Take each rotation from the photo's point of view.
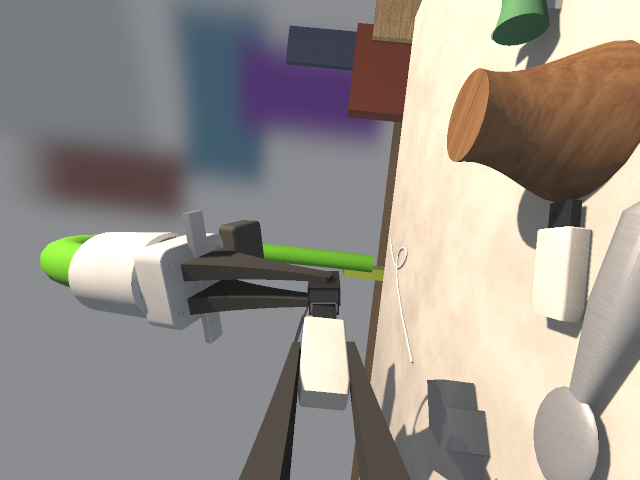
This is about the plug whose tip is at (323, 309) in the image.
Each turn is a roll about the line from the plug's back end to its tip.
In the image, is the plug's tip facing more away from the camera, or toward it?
Away
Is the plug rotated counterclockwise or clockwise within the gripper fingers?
Clockwise
